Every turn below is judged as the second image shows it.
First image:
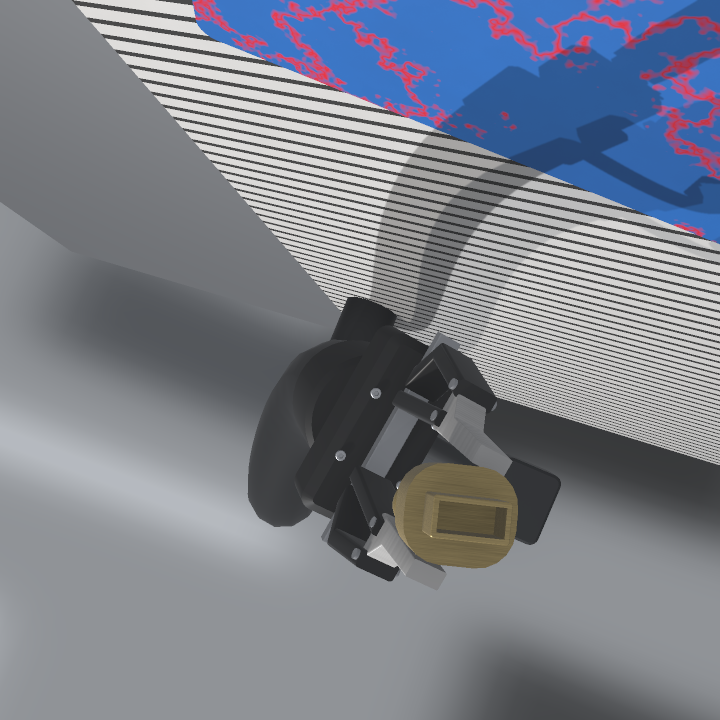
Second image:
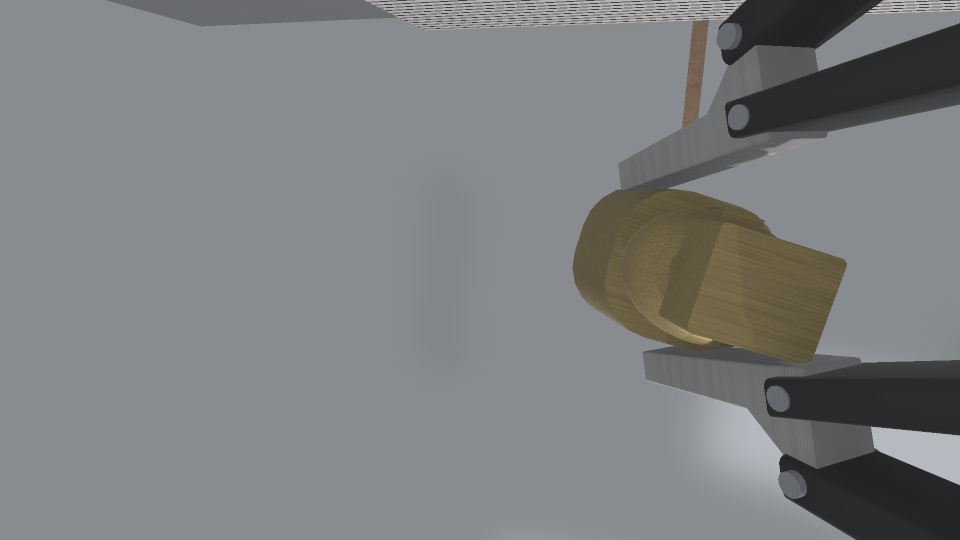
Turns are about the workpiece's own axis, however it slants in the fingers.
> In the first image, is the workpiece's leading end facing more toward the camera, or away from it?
Toward
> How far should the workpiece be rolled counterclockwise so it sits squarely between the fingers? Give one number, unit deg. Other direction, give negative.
22
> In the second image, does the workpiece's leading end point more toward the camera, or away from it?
Away
